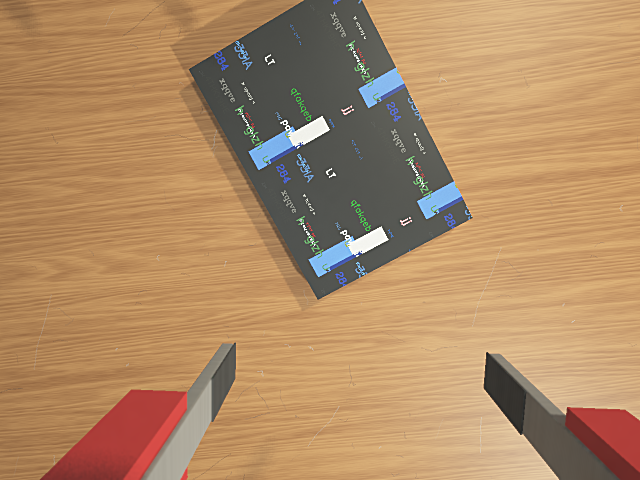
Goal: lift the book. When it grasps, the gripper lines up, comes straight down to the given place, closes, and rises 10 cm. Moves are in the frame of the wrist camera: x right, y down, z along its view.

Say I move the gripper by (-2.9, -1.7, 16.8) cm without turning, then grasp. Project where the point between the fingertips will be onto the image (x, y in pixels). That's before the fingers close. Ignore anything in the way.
(302, 277)

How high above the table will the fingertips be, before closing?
0.2 cm

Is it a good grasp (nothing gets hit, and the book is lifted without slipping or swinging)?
No
